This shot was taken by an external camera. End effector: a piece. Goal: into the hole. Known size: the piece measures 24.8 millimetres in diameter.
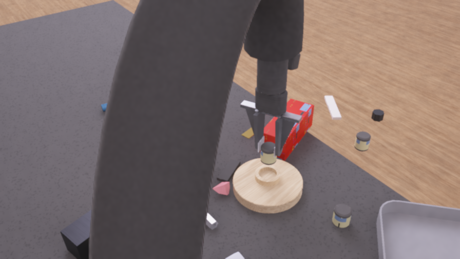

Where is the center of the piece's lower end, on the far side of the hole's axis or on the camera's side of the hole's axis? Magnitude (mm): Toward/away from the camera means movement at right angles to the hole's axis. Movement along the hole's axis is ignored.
Can't tell exactly from this view: somewhere between 5 mm to the camera's side and 5 mm to the far side. A closer look or another angle would help.
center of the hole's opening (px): [267, 173]
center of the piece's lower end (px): [268, 160]
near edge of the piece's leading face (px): [268, 165]
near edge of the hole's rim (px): [267, 179]
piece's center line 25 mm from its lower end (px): [268, 148]
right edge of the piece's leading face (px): [275, 161]
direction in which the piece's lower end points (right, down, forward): [0.02, 0.81, 0.59]
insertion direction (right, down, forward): [0.02, 0.81, 0.59]
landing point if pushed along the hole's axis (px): [267, 173]
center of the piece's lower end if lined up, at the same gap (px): [268, 160]
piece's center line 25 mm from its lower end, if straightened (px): [268, 148]
